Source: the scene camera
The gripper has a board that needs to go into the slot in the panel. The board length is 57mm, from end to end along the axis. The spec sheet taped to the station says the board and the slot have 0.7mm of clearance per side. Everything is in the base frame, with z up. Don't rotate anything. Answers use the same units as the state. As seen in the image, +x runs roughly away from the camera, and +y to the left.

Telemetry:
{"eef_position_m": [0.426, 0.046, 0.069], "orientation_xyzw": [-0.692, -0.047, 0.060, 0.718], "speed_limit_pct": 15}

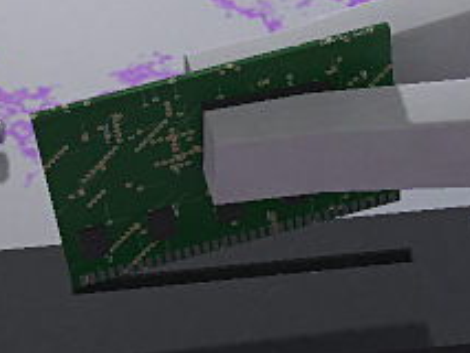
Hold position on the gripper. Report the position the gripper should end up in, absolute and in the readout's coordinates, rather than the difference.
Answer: [0.426, 0.046, 0.069]
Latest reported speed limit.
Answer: 15%
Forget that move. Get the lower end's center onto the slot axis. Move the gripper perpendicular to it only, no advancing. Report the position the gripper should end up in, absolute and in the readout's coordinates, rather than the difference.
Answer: [0.427, 0.045, 0.069]
